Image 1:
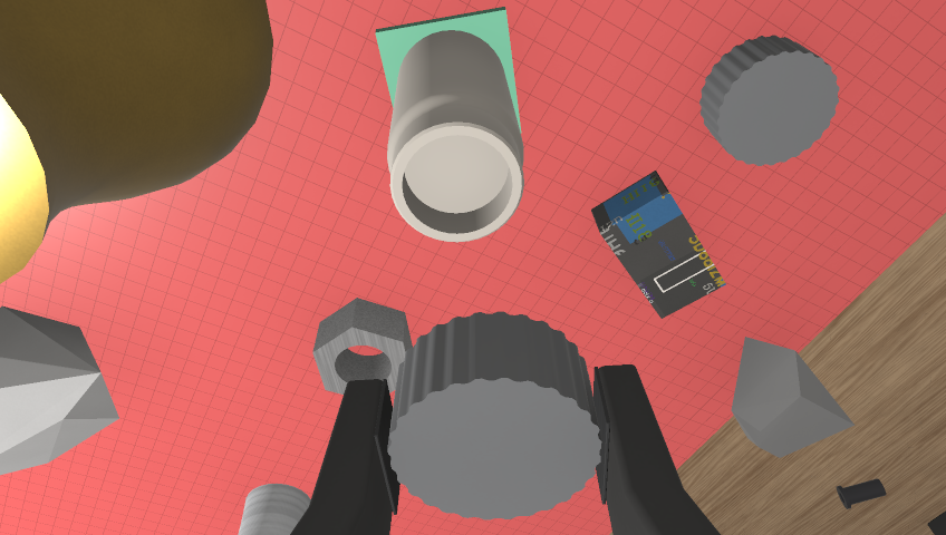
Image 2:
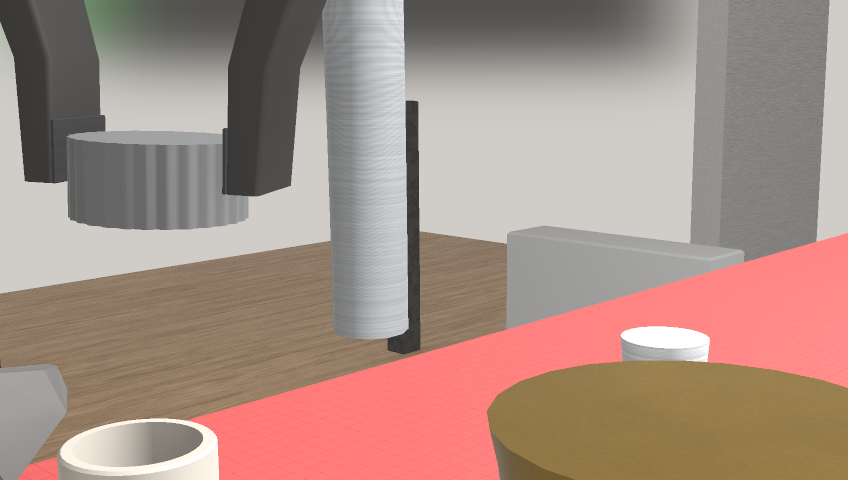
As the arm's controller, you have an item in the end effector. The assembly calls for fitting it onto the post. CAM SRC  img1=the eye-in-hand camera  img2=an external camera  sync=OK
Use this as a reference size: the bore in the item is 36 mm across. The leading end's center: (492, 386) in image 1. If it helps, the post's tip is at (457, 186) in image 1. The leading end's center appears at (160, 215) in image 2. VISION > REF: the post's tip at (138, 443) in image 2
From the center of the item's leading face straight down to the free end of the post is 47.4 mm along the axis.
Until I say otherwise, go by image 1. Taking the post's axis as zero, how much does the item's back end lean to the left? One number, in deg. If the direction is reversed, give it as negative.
3
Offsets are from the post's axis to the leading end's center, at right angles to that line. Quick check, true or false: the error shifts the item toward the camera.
False
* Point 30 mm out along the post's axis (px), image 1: (461, 250)
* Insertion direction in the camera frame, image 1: [-0.05, -0.57, 0.82]
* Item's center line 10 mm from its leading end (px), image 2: (159, 173)
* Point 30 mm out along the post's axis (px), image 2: (131, 311)
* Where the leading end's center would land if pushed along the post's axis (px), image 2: (169, 407)
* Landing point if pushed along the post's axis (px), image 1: (480, 263)
